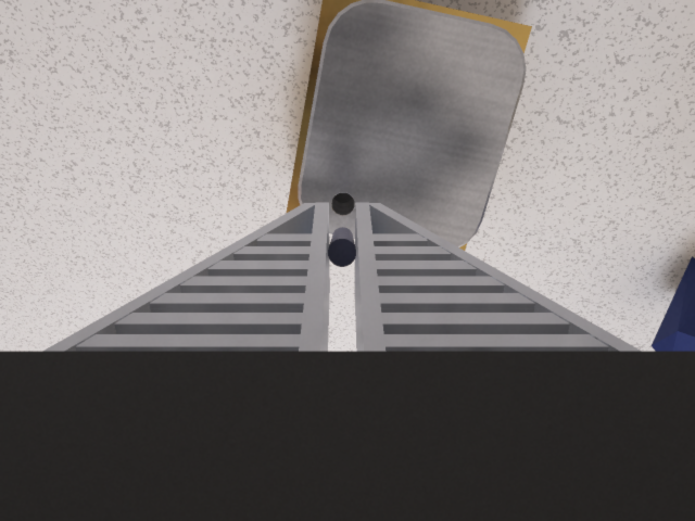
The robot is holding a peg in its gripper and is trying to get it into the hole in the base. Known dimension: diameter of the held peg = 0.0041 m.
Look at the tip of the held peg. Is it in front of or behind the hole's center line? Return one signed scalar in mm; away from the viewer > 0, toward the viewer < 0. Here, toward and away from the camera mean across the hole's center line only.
1.1
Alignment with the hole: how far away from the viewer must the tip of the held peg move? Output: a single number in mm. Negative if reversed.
-1.1
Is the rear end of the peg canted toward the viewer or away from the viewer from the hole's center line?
toward
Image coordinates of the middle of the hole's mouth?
(343, 204)
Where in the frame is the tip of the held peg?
(342, 237)
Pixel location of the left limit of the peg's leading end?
(332, 237)
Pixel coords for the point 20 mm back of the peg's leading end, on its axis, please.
(342, 246)
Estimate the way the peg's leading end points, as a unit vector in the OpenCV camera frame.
[0.00, -0.11, 0.99]
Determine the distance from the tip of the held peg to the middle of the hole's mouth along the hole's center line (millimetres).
20.3
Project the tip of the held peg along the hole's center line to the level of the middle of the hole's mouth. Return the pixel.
(342, 208)
